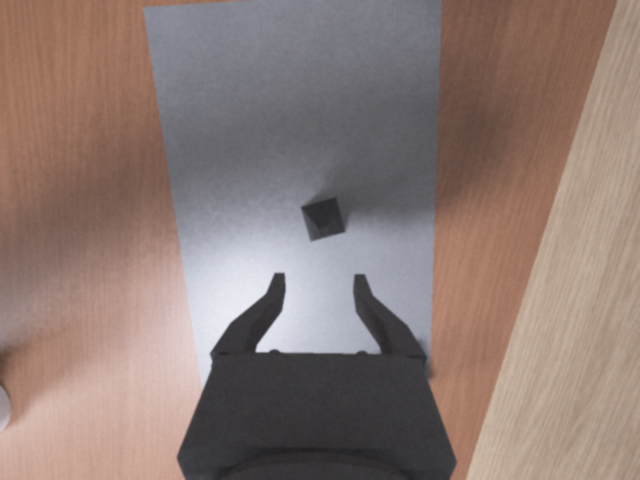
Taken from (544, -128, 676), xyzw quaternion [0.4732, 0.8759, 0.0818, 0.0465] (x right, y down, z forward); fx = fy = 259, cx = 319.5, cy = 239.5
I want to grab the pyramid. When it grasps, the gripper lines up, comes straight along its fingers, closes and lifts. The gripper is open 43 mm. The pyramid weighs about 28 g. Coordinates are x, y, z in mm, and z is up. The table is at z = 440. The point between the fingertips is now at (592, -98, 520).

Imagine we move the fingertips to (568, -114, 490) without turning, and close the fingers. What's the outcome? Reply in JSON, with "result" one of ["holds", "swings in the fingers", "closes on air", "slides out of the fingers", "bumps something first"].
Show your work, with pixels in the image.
Open fingertips: (290, 229) and (349, 230)
Their height above the table: 50 mm
Way in: clear.
The fingers overlap it by 19 mm from their tips.
Width at the pads: 16 mm
Once gripped, the pads press on it about 15° from head-on.
Weight: about 28 g
Center of mass: (323, 222)
The pads can hold that.
Answer: {"result": "holds"}

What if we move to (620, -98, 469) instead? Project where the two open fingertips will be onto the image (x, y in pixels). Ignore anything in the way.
(276, 286) and (327, 287)

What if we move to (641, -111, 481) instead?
(246, 304) and (299, 305)
